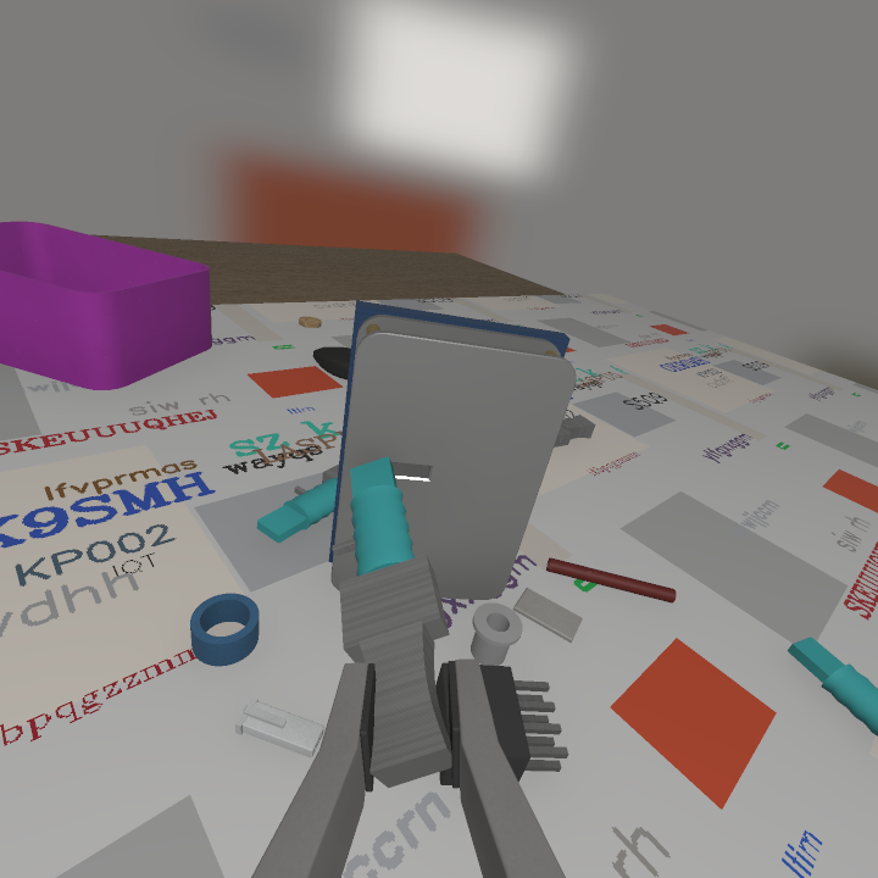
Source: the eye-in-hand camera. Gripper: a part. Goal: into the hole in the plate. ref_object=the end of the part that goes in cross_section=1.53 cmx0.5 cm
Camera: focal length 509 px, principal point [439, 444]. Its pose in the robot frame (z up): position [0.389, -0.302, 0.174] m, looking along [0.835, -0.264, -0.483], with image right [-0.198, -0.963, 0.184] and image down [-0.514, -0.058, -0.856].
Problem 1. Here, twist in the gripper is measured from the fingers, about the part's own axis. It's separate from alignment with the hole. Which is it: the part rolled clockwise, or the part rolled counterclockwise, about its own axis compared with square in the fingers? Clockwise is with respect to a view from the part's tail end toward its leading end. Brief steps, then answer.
Across its leading end, its midline runs from [353, 472] to [389, 460]
Square in the fingers, that would run from [352, 469] to [390, 464]
So it's rolled about 14° counterclockwise
Answer: counterclockwise
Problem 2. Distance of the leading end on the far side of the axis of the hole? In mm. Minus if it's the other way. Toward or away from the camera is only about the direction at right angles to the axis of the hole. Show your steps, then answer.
Leading end at [371, 466], hole at [409, 471]
Gap along the axis ≈ 0.9 mm
Pushed straight in, it lands at [371, 465]
Its miss has a component of 8.0 px towards the camera
Scale that way ≈ 2.2 px/mm
Offset = 8.0 / 2.2 = 3.6 mm
Answer: -3.6
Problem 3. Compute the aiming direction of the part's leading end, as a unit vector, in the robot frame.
[0.99, 0.03, 0.15]
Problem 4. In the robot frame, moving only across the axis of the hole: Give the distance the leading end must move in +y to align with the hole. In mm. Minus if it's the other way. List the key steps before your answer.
Move right ≈ 14.2 mm, along [-0.09, -0.98, 0.18]
Move away from the camera ≈ 3.6 mm, along [-0.02, -0.17, -0.98]
y: 14.2 × -0.98 + 3.6 × -0.17 = -14.5 mm
Answer: -14.5
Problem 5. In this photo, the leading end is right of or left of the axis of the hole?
left
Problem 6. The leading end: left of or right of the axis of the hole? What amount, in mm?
left, 14.2 mm
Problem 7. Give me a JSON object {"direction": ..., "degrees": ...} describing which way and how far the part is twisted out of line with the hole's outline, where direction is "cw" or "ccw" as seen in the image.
{"direction": "ccw", "degrees": 27}
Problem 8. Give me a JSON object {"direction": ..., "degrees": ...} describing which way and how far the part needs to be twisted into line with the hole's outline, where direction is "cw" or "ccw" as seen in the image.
{"direction": "cw", "degrees": 27}
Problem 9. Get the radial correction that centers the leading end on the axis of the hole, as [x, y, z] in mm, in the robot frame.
[-1.3, -14.5, -1.1]
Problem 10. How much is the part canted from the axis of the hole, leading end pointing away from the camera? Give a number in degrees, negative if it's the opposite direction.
-10
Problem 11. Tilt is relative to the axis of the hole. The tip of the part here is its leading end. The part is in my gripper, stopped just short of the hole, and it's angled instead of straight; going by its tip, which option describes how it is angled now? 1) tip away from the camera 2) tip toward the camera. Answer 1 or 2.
2
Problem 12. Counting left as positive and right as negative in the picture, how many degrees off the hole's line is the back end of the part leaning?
-5°
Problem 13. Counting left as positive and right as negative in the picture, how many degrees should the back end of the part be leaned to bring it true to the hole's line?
5°
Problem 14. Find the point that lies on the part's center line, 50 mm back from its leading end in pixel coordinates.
[388, 577]
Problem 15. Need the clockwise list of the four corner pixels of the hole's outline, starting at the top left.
[389, 463], [430, 467], [428, 479], [387, 475]
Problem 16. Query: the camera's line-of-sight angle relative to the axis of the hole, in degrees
34°
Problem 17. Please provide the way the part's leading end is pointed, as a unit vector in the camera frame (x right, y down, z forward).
[-0.20, -0.64, 0.74]
